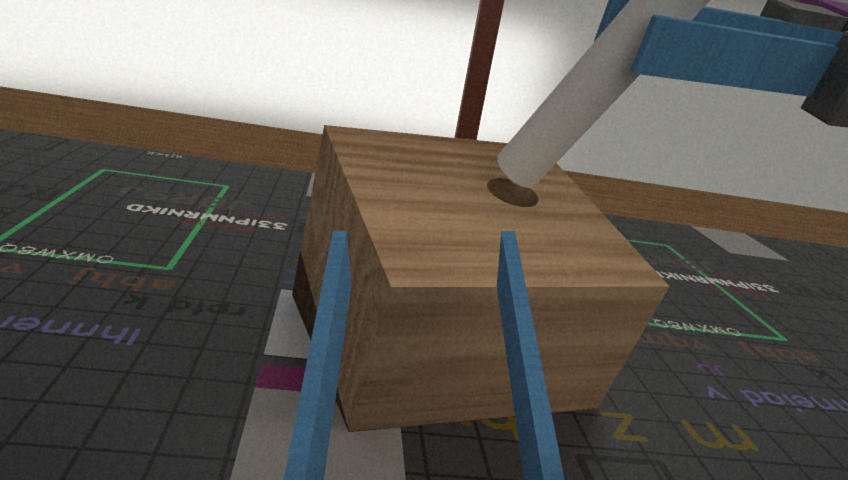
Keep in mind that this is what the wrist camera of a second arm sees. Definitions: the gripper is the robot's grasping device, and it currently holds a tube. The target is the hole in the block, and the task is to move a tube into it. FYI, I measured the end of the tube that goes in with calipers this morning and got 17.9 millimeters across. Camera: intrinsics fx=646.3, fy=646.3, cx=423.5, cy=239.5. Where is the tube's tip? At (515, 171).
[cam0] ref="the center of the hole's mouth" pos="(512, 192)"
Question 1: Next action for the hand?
Swing the tube's tail end 19 deg left and 6 deg away from the camera, pivoting on its tip. Move the tube 1.9 mm right. Then slide it straight in.
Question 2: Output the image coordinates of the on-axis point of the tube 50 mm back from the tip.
(608, 68)
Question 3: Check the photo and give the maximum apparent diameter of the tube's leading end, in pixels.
43 px
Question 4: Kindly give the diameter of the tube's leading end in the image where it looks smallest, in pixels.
20 px
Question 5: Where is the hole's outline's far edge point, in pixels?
(516, 181)
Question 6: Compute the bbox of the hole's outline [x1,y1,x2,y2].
[487, 178, 538, 207]
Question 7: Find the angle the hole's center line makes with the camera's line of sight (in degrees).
64 deg
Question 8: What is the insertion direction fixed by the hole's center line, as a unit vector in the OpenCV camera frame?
[-0.25, 0.81, 0.53]
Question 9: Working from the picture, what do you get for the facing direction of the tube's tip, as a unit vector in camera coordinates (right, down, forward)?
[-0.51, 0.60, 0.61]
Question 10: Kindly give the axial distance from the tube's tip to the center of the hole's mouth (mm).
8.5 mm
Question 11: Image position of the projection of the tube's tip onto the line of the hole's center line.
(520, 172)
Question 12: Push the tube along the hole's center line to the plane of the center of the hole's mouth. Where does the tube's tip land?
(508, 190)
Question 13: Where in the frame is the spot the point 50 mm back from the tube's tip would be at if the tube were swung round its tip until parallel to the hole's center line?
(565, 40)
